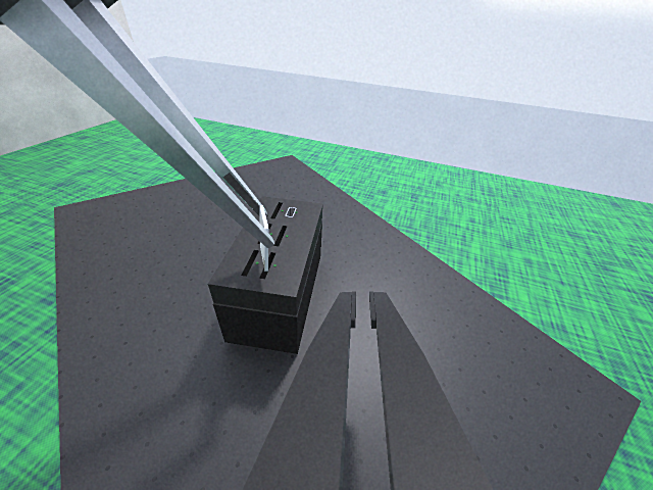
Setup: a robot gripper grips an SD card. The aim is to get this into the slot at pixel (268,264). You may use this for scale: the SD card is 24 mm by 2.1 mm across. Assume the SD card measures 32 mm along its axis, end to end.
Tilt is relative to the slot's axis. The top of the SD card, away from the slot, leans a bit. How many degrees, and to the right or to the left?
5° to the right

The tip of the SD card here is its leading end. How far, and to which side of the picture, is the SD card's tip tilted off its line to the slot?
5° to the left

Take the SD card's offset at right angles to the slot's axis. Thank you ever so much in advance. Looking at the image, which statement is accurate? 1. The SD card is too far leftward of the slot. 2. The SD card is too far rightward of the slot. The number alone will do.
1

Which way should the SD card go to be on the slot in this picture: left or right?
right

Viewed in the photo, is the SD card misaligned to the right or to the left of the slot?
Left

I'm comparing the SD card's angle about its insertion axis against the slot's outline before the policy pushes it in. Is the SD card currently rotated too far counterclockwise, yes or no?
Yes.

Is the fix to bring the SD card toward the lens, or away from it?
Away from the lens, 5 mm.

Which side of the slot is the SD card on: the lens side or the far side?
the lens side
